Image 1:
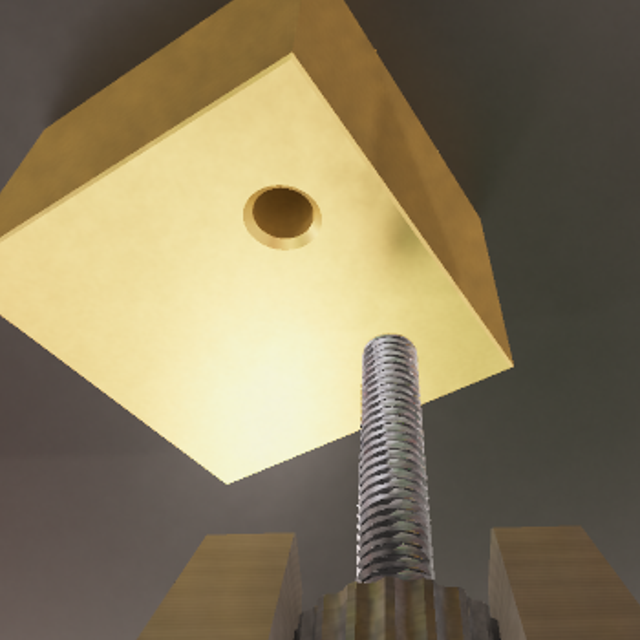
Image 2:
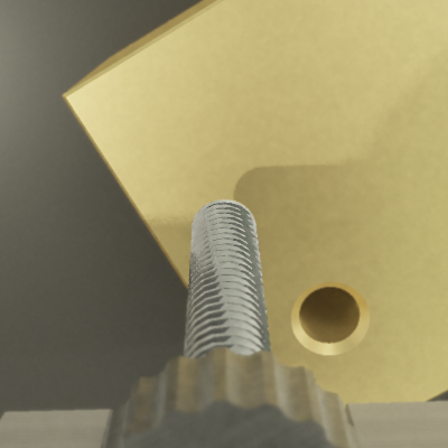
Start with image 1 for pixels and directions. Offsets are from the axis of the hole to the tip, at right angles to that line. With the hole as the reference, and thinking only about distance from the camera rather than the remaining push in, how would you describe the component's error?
Further from the camera than the target

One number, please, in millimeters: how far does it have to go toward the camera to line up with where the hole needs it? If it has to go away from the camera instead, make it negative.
+11.5 mm

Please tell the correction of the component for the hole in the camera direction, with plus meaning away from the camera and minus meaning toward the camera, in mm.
-11.5 mm

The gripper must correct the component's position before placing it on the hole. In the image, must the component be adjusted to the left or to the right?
To the left

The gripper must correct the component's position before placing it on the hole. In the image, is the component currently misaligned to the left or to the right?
To the right

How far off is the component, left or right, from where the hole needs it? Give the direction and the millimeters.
11.6 mm right

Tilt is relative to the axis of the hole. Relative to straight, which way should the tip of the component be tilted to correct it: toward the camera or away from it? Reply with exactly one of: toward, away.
toward

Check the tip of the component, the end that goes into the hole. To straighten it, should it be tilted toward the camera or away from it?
Toward the camera

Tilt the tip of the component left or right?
Left

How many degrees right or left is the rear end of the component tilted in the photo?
2° left.
